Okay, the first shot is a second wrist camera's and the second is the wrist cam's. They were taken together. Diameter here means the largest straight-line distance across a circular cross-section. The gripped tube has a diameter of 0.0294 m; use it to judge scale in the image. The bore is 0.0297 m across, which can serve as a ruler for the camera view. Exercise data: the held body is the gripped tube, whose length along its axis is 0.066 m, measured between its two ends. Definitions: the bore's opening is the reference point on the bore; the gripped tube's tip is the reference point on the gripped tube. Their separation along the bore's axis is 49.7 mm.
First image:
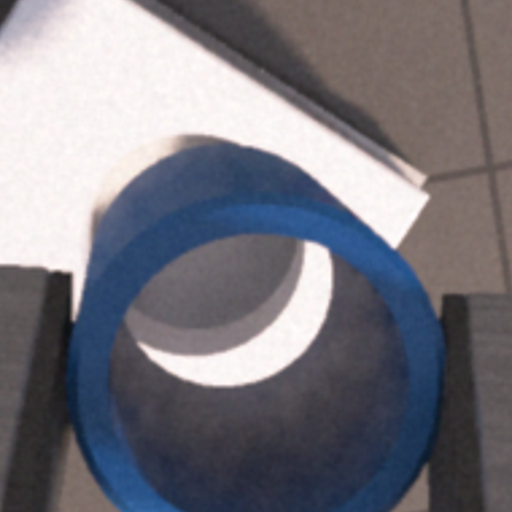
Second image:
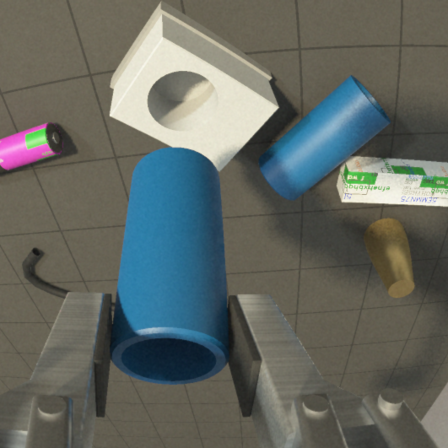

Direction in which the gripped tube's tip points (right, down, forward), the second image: [0.08, -0.75, 0.66]
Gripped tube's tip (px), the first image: (224, 279)
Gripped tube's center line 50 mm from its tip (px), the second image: (171, 307)
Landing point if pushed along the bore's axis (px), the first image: (224, 234)
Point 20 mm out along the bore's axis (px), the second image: (184, 128)
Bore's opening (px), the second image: (182, 102)
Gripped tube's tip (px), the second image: (175, 182)
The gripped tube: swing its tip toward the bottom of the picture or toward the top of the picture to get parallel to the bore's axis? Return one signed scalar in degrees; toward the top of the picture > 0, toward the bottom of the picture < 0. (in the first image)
0
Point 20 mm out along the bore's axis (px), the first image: (190, 263)
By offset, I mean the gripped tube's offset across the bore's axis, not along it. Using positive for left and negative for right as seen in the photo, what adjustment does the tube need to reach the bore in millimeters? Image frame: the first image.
+4.2 mm
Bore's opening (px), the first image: (193, 246)
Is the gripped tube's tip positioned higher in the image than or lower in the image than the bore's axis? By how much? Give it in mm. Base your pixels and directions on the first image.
Higher, 1.6 mm
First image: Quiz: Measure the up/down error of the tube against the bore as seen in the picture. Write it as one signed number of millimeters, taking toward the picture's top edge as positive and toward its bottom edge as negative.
+1.6 mm
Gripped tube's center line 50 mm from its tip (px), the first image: (248, 352)
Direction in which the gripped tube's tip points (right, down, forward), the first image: [-0.11, -0.14, 0.98]
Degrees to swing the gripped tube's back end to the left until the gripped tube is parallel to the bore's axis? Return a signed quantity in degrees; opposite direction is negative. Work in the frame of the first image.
2
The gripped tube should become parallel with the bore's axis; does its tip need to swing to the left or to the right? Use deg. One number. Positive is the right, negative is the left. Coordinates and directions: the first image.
2
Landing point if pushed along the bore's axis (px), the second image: (172, 105)
